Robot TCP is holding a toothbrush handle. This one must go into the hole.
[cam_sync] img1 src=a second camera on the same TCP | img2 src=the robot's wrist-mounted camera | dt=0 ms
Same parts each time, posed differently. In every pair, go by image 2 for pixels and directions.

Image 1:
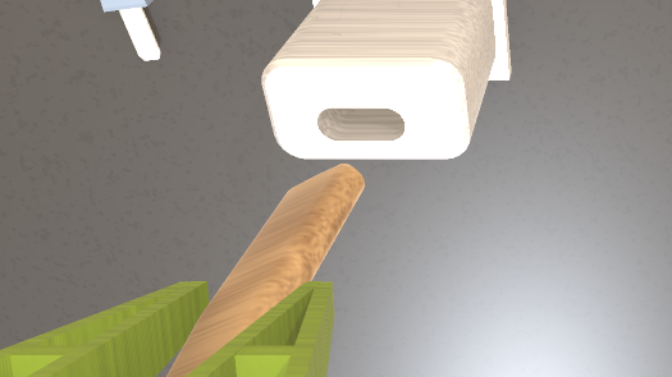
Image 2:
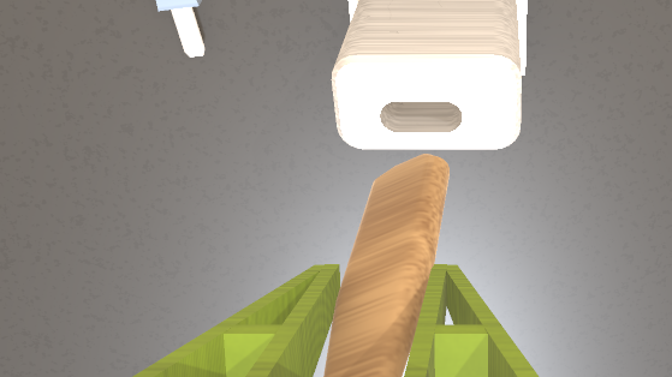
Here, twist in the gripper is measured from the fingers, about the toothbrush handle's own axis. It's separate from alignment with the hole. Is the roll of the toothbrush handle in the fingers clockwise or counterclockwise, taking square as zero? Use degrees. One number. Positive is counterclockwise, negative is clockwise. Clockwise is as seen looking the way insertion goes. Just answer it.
28
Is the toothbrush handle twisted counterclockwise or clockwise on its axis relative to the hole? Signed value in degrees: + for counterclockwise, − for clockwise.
28
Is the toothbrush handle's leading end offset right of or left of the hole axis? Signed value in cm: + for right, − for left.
0.0
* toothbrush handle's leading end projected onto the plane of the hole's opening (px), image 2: (421, 117)

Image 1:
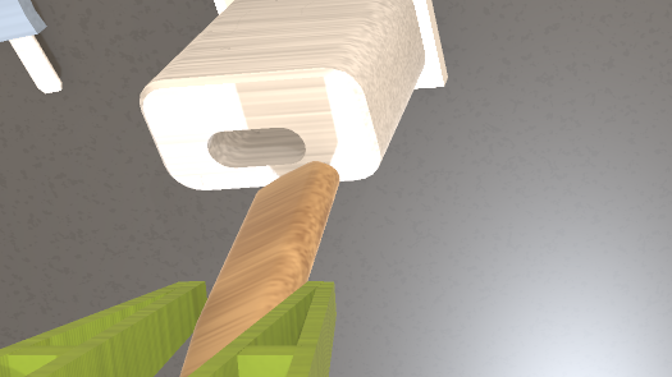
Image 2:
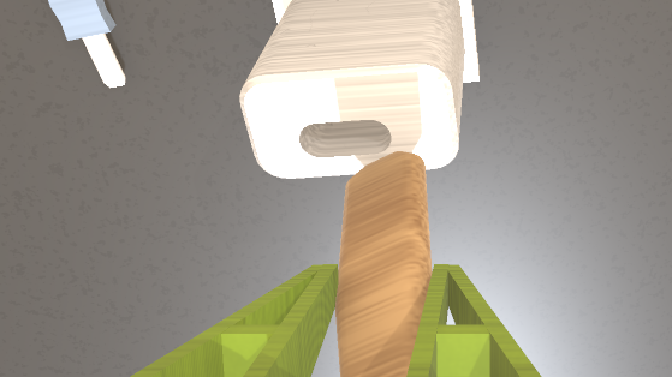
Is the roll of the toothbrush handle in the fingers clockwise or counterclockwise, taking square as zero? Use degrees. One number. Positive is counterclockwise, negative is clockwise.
25
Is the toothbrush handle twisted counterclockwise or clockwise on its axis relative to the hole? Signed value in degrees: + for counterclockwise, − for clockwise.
21
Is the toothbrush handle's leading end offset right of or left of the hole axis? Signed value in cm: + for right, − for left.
0.9
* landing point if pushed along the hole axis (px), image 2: (385, 163)

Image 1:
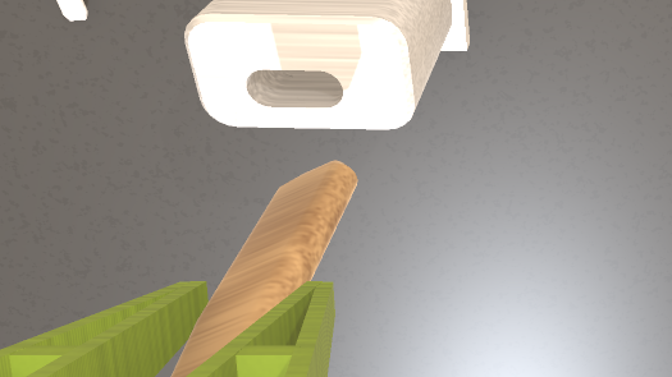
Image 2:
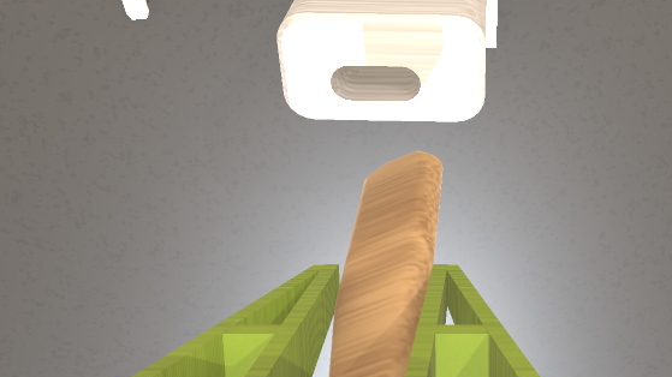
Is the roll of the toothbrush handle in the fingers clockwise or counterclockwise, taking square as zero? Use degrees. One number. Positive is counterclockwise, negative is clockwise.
26
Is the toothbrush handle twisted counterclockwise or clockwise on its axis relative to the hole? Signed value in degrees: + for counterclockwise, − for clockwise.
27
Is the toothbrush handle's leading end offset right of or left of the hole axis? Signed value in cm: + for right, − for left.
0.9
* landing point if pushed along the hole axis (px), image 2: (409, 138)
